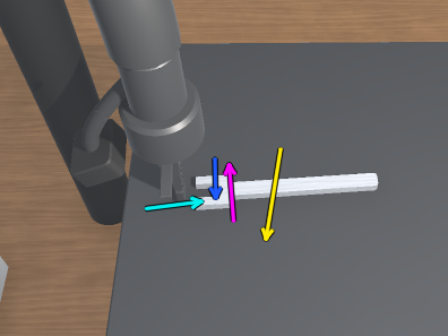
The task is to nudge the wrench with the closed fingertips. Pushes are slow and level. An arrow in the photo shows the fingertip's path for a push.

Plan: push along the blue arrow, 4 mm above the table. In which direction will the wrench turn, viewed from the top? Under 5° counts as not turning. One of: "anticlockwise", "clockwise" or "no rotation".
anticlockwise
